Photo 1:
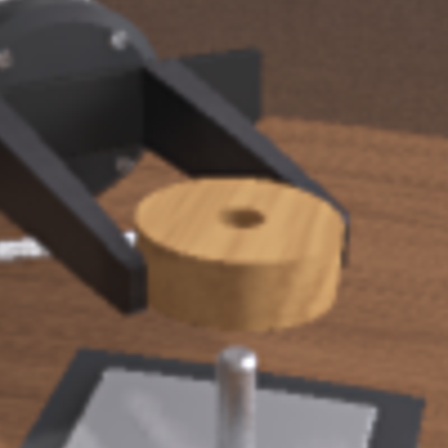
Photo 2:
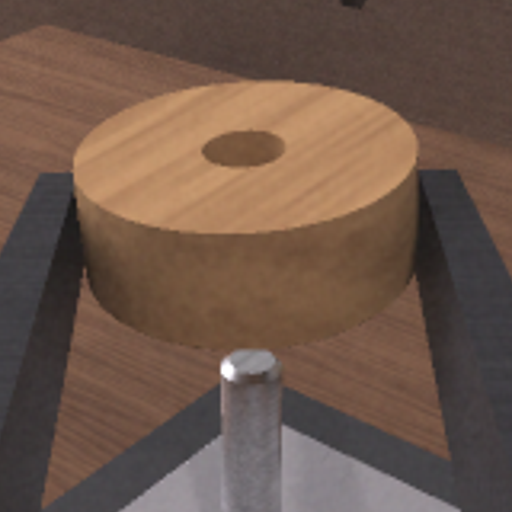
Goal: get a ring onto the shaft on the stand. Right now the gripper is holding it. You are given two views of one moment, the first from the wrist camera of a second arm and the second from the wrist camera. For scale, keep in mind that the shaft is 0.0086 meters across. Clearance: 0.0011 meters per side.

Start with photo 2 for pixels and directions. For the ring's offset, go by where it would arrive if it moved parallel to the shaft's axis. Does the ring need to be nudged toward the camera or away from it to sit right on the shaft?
Away from it
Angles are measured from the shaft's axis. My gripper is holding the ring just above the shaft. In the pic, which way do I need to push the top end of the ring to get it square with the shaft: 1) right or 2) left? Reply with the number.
1
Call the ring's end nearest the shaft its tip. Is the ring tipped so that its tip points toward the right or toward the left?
Its tip points toward the right.
